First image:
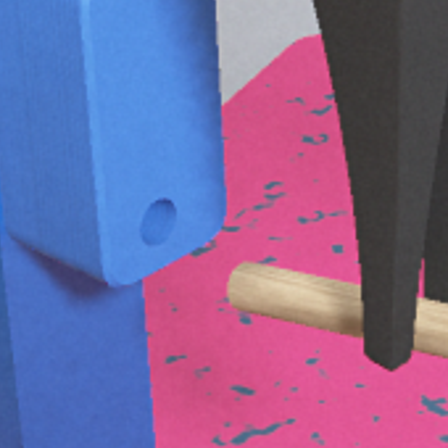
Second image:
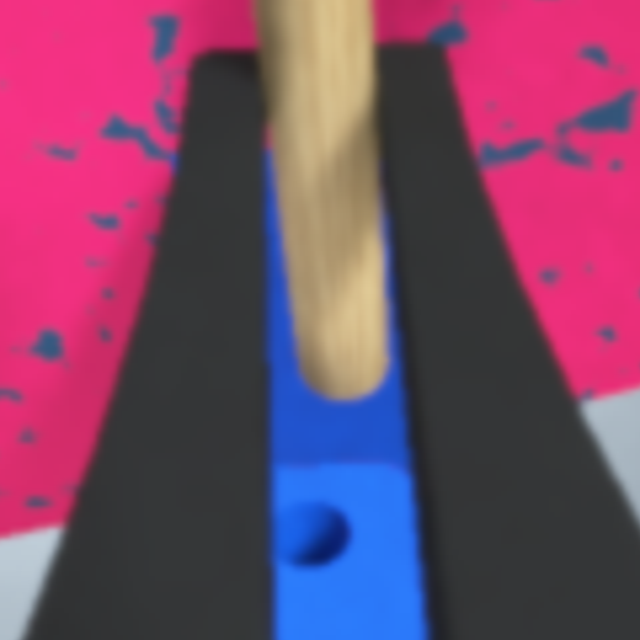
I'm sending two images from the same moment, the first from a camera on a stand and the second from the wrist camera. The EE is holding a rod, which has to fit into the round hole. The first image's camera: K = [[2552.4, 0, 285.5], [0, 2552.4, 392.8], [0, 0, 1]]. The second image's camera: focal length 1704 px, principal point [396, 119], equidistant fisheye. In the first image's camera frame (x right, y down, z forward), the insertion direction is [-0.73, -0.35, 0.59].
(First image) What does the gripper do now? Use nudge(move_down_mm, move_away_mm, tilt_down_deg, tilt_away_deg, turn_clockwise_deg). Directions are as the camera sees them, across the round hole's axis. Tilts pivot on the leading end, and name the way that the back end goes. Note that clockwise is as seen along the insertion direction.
nudge(-4.5, 2.9, 9, 6, 0)
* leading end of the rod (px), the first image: [245, 286]
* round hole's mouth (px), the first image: [158, 222]
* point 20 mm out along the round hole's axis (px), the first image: [230, 254]
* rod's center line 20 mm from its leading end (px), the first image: [321, 303]
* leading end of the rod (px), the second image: [343, 361]
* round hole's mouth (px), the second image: [308, 534]
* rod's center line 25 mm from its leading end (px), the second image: [331, 223]
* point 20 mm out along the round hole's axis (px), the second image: [300, 427]
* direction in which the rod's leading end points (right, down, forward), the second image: [0.02, 0.64, 0.77]
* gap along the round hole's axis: 28.8 mm
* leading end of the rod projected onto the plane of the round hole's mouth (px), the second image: [351, 521]
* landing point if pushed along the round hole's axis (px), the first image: [140, 239]

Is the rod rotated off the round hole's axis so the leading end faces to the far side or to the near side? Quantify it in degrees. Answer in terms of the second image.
10° to the far side

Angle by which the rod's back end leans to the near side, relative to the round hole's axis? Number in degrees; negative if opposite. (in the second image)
10
